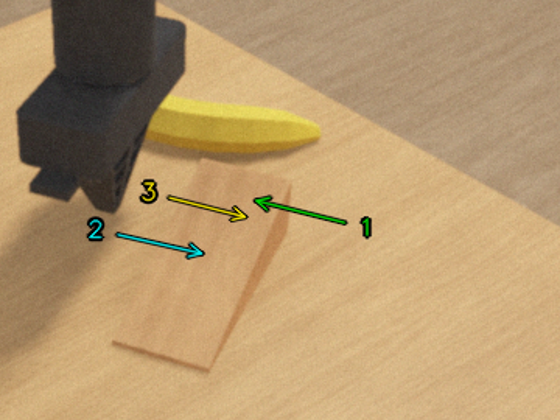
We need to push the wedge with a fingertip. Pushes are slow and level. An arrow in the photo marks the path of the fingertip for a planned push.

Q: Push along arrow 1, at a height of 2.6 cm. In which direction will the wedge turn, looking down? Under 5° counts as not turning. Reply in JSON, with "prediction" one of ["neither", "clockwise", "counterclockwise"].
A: {"prediction": "counterclockwise"}
